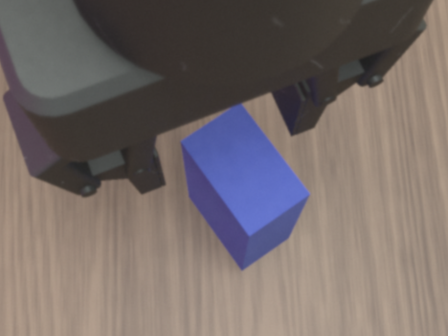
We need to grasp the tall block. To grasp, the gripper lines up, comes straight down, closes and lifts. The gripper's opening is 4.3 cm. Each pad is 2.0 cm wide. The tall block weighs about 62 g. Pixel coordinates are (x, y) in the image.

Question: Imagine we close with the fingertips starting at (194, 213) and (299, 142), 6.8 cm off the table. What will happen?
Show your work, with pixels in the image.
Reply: Way in: clear.
The fingers overlap it by 0.4 cm from their tips.
Width at the pads: 2.3 cm
Once gripped, the pads press on it head-on.
Weight: about 62 g
Center of mass: (241, 195), 0.3 cm horizontally from the middle of where it's gripped
The pads can hold that.
Answer: It's held firmly, and lifts cleanly.
